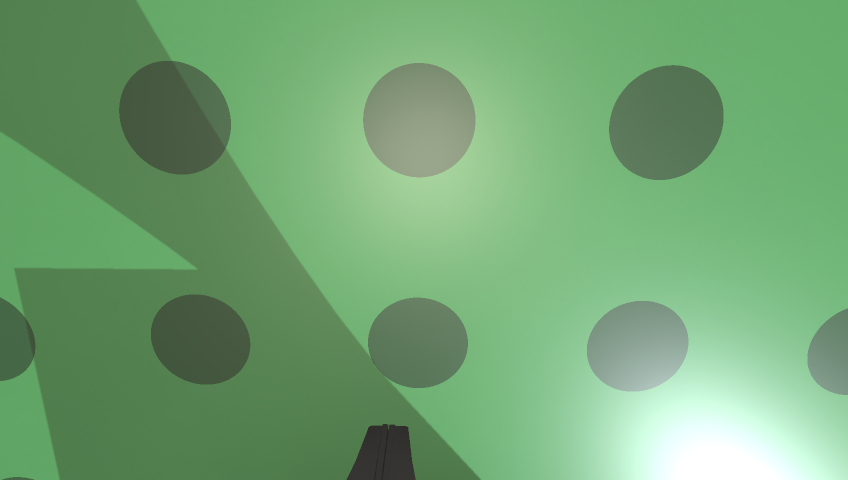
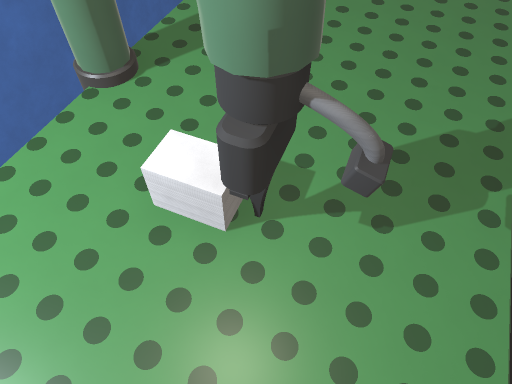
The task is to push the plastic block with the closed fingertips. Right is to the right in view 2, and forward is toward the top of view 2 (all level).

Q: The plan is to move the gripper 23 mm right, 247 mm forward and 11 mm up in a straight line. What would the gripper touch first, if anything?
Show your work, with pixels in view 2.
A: Path of the gripper's tip: (258, 214) to (274, 66)
Height above the table: 10 mm to 21 mm
Nothing is in the way.
Answer: Nothing
